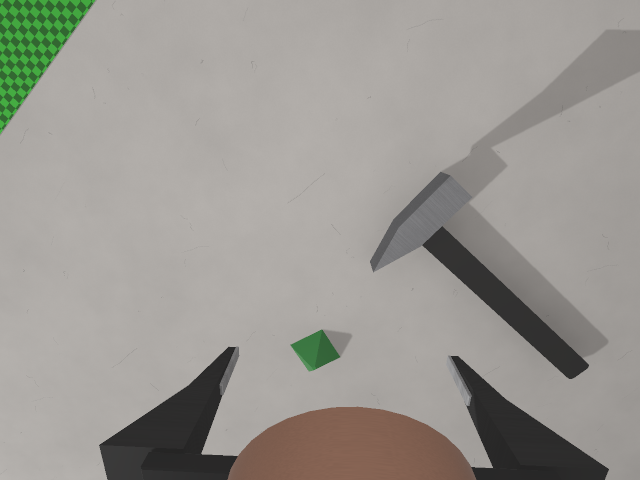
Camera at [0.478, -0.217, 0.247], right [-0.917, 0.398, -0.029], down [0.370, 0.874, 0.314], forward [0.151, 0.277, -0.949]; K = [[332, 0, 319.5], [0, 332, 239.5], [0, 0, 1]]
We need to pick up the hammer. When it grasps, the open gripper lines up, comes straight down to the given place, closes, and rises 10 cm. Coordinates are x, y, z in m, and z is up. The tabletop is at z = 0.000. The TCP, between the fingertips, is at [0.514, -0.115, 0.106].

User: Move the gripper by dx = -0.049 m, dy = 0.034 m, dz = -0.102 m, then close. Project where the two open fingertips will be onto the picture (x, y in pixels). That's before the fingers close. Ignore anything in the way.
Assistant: [345, 284] and [476, 289]

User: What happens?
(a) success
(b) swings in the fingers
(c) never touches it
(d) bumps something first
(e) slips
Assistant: d

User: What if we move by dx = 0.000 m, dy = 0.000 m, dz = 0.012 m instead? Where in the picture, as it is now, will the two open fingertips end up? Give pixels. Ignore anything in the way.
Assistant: [232, 366] and [454, 376]

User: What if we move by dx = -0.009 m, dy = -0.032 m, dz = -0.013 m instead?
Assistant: [232, 281] and [436, 289]
